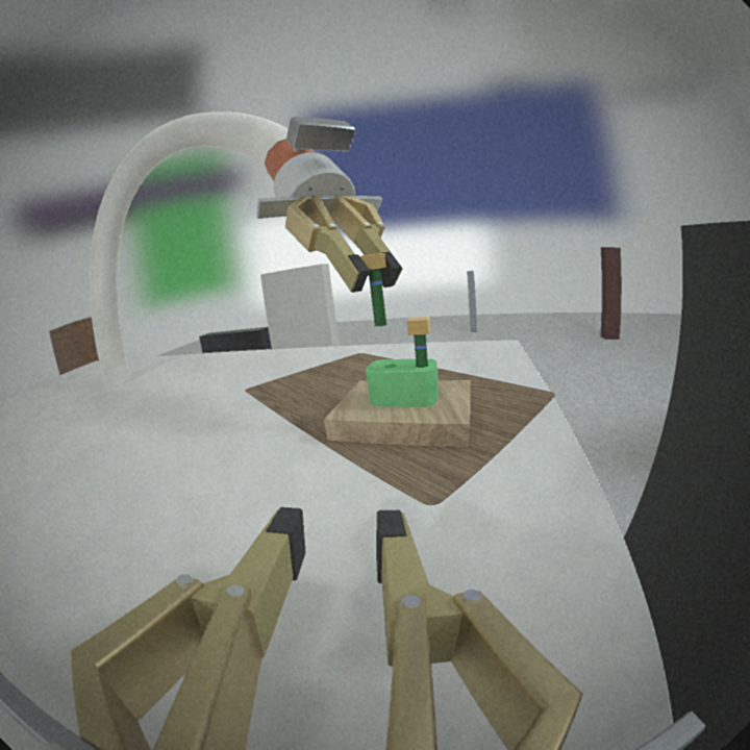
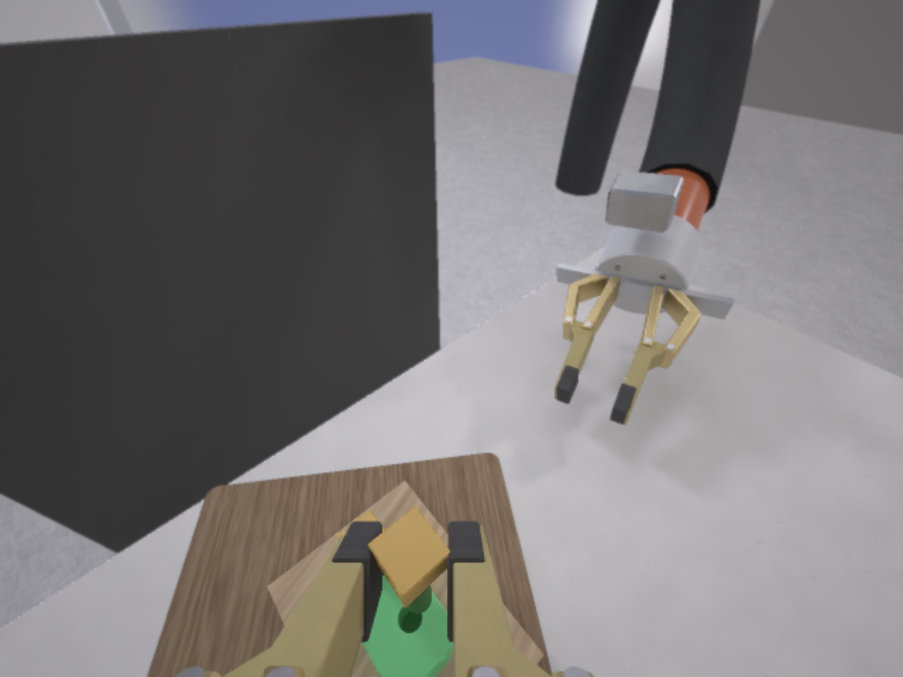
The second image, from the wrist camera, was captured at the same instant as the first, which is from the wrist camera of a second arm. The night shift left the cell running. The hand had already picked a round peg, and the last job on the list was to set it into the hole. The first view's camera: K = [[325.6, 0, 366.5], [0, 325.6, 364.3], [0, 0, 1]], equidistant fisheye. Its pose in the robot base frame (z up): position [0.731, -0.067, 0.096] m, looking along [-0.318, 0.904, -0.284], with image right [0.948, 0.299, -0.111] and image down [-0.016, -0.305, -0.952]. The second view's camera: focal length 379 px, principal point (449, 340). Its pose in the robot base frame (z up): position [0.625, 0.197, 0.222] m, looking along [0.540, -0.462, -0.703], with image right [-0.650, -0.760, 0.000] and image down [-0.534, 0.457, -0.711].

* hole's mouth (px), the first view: (390, 366)
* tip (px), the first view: (380, 325)
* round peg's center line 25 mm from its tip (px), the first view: (377, 295)
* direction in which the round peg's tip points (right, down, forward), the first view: [0.12, 0.95, 0.29]
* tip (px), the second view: (418, 597)
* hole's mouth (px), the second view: (410, 617)
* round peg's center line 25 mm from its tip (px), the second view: (415, 580)
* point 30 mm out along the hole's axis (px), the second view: (404, 602)
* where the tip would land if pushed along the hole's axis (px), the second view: (423, 616)
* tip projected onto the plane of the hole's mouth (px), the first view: (385, 367)
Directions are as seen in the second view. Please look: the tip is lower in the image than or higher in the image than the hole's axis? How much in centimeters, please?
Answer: higher, 0.05 cm
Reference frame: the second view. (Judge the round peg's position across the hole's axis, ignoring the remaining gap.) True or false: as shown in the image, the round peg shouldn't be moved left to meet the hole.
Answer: False
